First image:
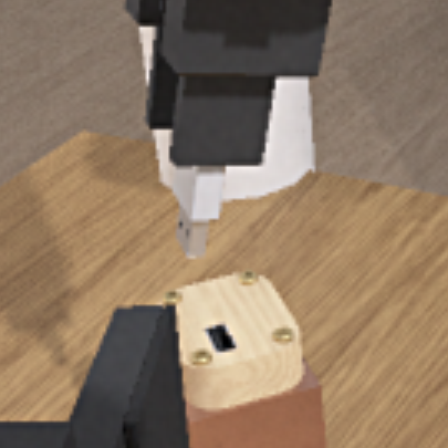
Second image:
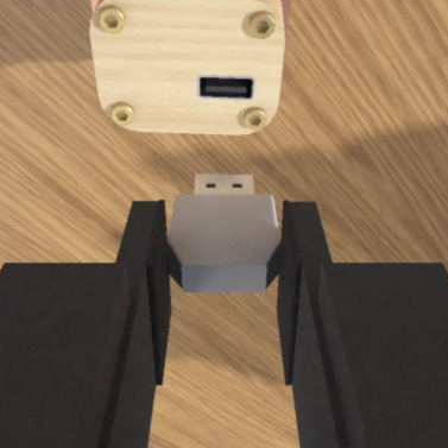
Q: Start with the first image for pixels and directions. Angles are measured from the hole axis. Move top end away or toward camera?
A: toward

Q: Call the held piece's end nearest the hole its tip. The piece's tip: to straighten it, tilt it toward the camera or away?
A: Away, by 2°.

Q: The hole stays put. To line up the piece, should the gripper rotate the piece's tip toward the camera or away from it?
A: Rotate the tip 2° away from the camera.

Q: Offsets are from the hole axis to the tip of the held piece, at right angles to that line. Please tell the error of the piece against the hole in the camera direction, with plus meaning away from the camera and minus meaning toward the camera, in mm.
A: -1 mm

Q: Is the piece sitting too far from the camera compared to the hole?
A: No

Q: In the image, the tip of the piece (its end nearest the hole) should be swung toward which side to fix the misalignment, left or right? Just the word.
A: right

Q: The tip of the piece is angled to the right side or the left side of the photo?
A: It is angled to the left side.

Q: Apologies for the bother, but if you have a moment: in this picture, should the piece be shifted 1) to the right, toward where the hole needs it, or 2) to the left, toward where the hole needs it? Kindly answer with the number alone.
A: 1
